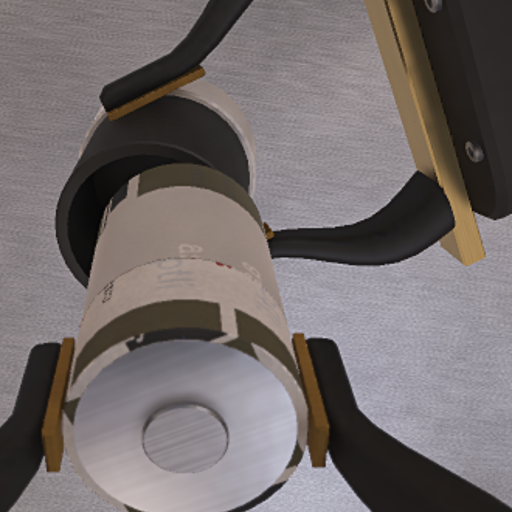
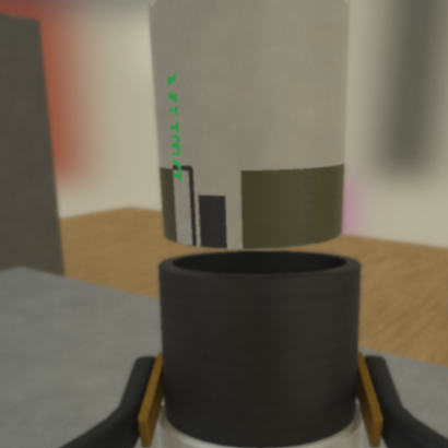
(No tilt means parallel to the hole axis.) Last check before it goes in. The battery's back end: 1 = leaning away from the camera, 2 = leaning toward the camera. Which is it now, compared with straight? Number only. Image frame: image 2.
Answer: 2

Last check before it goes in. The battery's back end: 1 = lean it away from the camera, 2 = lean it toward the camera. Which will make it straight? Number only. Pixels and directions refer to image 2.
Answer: 1

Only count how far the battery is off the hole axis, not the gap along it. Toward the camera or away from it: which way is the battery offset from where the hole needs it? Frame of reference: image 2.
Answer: Toward

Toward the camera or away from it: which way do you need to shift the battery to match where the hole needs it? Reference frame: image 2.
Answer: Away

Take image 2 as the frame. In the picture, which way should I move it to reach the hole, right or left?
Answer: right
